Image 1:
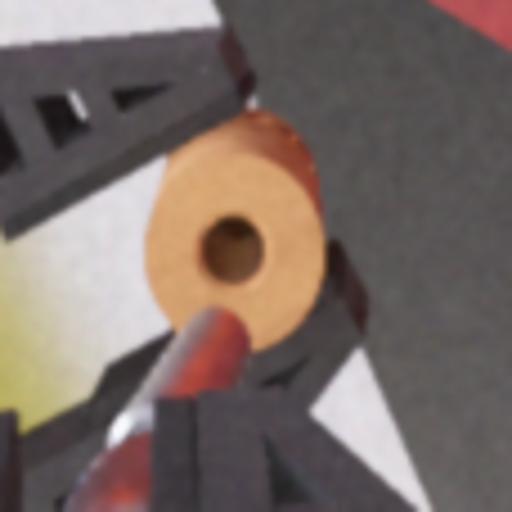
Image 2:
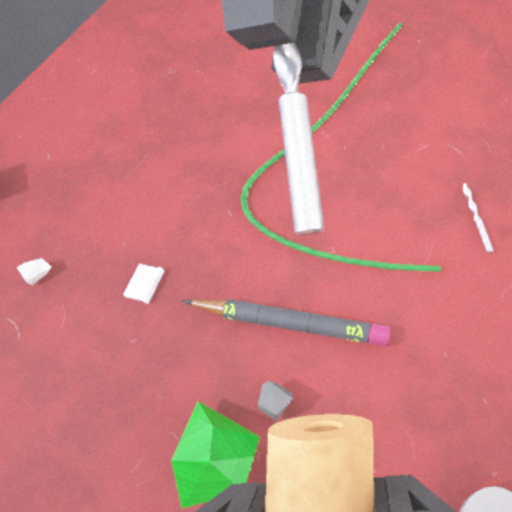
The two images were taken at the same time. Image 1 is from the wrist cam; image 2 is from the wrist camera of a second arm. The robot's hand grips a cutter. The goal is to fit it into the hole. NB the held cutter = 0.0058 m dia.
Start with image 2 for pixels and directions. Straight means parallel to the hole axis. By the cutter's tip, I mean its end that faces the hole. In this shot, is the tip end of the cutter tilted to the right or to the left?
It's tilted to the right.
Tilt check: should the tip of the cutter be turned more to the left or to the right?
left
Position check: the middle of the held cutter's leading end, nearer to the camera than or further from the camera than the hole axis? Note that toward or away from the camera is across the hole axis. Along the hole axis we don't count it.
further
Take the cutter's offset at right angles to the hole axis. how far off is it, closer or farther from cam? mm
farther, 1.3 mm
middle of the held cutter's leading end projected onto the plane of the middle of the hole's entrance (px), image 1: (231, 221)
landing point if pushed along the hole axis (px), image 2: (307, 425)
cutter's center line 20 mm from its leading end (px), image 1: (174, 421)
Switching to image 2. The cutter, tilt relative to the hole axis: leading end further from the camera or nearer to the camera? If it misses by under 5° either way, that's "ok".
ok
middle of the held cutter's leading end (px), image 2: (310, 233)
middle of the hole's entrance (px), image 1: (233, 251)
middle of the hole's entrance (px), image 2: (321, 426)
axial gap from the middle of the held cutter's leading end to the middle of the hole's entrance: 34.0 mm
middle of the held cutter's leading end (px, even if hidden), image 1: (216, 346)
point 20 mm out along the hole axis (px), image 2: (322, 307)
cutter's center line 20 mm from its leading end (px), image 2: (297, 136)
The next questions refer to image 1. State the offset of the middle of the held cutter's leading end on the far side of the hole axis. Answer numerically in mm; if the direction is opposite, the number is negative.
-2.7
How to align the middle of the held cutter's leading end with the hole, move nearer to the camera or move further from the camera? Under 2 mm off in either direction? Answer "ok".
further
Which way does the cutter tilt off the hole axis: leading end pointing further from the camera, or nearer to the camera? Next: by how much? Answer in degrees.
5.3° further
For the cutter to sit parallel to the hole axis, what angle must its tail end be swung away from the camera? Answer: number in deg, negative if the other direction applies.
5.3
